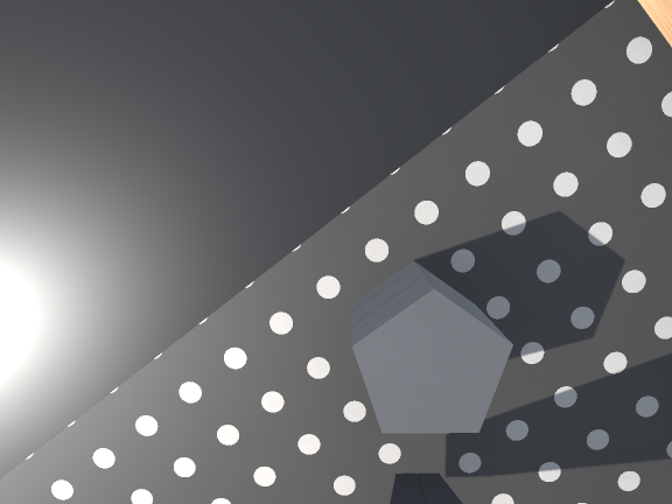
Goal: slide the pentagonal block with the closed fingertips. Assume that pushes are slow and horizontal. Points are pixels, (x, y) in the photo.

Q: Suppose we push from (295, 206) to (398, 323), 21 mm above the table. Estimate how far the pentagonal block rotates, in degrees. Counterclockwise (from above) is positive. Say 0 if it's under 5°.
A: 0
